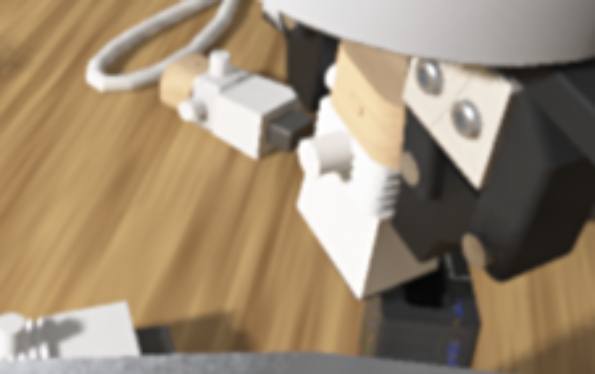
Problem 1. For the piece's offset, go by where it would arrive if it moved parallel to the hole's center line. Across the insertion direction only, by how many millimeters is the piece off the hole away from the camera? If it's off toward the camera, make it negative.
-6.0 mm

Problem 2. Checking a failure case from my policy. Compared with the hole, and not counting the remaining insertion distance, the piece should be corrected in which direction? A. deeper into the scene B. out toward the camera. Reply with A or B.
A

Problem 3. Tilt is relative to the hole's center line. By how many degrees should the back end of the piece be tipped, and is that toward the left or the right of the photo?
3°, toward the left.

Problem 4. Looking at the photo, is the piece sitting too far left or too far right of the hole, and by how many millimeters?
Too far left, 12.0 mm

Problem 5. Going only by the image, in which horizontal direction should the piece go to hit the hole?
Rightward

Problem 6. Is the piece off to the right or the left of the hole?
It's off to the left.

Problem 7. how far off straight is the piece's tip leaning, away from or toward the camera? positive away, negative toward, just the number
+15°

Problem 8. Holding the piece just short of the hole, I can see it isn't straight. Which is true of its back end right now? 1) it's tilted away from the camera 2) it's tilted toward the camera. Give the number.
2

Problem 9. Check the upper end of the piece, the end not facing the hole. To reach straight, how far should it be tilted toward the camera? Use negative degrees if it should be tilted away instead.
-15°

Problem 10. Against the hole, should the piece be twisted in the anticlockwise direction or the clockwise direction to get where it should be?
clockwise

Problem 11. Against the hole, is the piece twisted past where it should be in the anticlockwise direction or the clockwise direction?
anticlockwise

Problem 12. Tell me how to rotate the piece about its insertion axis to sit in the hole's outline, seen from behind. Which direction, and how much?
Clockwise, 31 degrees
